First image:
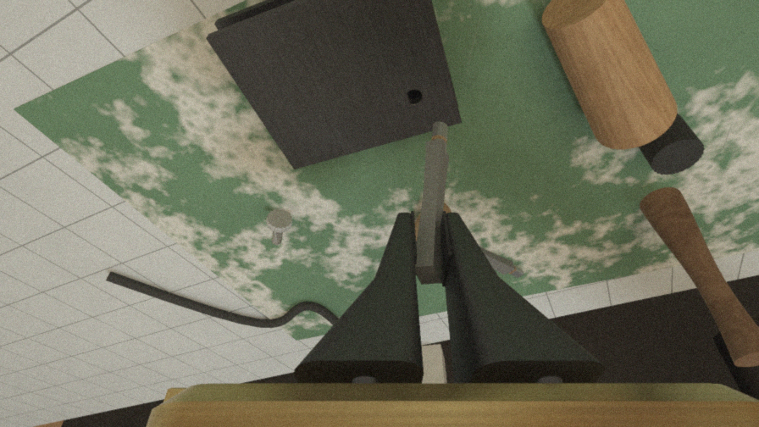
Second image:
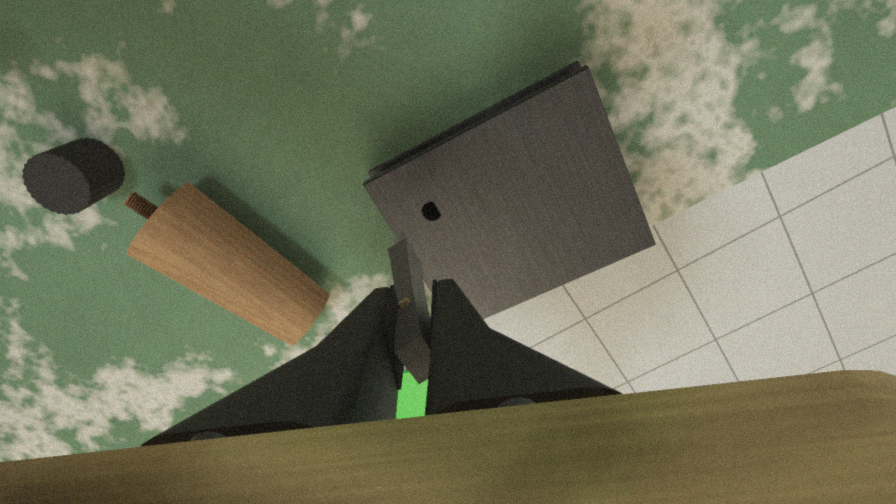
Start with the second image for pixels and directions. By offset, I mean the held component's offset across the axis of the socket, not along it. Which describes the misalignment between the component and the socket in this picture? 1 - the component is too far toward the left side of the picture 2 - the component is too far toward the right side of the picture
1
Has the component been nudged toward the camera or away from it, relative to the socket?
Away from it
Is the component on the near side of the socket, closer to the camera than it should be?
No
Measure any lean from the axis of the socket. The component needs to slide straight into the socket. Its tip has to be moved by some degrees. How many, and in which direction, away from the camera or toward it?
5 degrees, toward the camera.
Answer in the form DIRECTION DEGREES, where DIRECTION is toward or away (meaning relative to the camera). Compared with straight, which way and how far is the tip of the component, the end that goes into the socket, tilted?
away 5
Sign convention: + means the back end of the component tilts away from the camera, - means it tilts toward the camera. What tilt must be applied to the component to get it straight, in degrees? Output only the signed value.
+5
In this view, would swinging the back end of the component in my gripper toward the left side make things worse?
No
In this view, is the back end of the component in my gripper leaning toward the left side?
No
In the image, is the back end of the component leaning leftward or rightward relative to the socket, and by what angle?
Rightward, 7°
